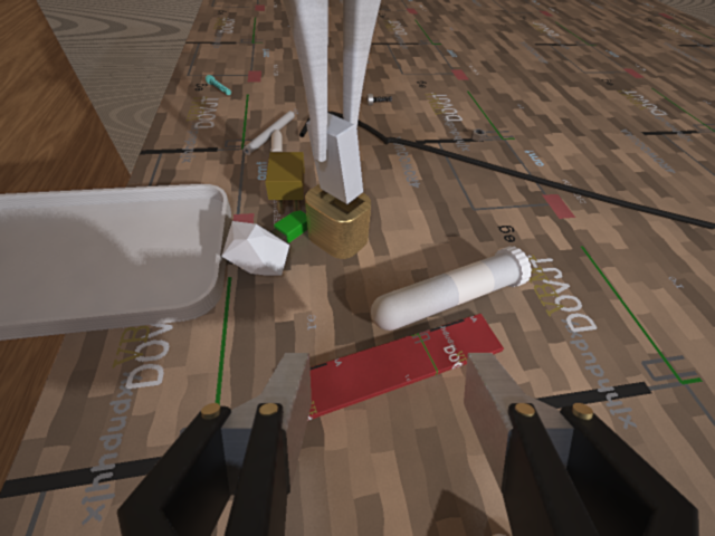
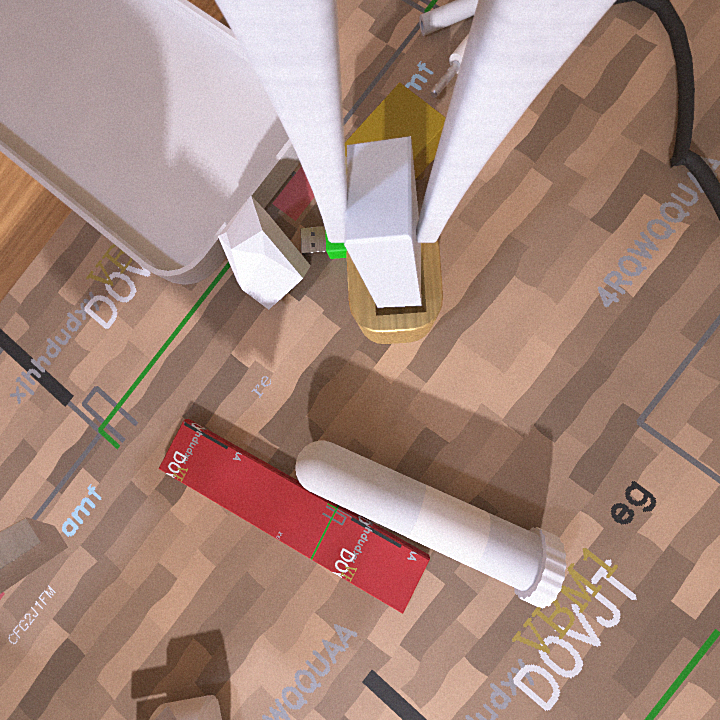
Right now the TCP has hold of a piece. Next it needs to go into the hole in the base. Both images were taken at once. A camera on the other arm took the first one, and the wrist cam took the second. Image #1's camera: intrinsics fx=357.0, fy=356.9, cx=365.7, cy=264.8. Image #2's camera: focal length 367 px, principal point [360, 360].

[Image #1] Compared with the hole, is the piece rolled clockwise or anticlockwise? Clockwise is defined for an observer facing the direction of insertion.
clockwise
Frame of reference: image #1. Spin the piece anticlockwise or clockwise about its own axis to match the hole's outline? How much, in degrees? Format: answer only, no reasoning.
3 degrees anticlockwise
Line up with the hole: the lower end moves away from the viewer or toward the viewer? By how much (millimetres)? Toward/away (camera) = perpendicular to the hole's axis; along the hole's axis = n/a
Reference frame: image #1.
0 mm
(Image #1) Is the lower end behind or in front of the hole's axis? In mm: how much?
0 mm
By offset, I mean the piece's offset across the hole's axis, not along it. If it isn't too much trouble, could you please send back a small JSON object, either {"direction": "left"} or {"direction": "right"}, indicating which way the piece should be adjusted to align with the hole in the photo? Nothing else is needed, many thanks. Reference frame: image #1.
{"direction": "left"}
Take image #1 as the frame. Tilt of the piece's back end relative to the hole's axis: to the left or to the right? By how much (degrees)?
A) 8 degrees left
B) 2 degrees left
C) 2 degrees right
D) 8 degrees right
A
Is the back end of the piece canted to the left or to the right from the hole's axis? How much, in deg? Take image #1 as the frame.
8 degrees left
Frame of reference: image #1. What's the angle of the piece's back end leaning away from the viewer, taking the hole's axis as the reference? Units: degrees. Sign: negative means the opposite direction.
-1
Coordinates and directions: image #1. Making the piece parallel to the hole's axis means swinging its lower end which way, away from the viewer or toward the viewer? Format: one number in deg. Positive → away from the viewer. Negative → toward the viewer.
-1
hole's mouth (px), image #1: [340, 198]
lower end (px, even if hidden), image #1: [341, 190]
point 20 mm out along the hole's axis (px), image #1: [340, 173]
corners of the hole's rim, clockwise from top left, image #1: [315, 195], [334, 183], [365, 201], [347, 214]
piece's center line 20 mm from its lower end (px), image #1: [337, 165]
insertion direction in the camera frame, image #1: [-0.06, 0.64, 0.77]
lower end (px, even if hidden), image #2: [399, 272]
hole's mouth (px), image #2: [398, 275]
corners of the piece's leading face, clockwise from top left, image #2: [380, 242], [418, 239], [419, 304], [380, 306]
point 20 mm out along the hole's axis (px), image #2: [398, 255]
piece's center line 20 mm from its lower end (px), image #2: [392, 245]
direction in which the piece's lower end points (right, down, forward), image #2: [0.21, 0.16, 0.96]
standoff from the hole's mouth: 7 mm
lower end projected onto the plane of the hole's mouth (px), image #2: [399, 278]
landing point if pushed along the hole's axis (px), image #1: [341, 198]
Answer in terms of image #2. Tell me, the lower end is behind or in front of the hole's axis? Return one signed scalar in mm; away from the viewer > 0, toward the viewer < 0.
-1
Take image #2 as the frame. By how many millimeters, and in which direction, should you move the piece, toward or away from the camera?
1 mm away from the camera
